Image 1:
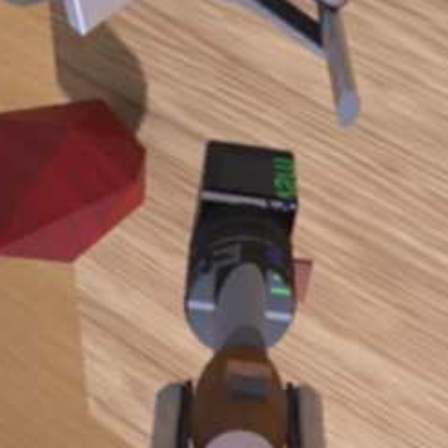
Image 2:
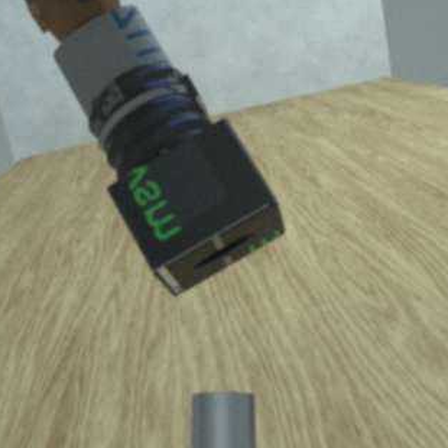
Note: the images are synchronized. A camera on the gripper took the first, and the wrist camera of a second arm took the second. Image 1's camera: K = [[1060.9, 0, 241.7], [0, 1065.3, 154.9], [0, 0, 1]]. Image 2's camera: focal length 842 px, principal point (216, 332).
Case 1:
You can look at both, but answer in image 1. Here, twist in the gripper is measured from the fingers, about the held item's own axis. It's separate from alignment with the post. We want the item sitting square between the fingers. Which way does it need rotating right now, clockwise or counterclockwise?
It needs rotating counterclockwise, by 8°.
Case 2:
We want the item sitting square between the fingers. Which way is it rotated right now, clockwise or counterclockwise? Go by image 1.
Right now it's rotated clockwise, by 8°.
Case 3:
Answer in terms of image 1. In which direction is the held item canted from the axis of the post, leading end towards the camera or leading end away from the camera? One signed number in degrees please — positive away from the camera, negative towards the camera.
29
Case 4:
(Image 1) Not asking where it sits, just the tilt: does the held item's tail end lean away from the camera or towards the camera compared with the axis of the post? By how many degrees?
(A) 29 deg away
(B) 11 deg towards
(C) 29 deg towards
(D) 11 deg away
C
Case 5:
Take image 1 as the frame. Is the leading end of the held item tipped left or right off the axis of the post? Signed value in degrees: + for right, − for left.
2
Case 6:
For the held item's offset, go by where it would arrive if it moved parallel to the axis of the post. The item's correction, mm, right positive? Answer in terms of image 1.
20.1 mm
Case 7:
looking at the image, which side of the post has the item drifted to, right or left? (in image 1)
left
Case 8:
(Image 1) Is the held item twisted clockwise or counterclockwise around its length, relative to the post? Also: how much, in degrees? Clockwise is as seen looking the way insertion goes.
12 deg clockwise
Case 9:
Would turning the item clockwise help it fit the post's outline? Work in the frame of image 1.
No.
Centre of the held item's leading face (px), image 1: (241, 199)
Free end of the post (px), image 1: (348, 109)
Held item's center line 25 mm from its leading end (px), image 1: (240, 288)
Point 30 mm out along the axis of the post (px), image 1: (379, 263)
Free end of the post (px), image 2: (223, 395)
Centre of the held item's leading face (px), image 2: (223, 253)
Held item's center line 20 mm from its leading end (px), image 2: (162, 148)
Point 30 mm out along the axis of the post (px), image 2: (222, 235)
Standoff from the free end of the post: 15.8 mm
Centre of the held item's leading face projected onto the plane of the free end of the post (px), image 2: (224, 351)
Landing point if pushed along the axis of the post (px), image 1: (231, 121)
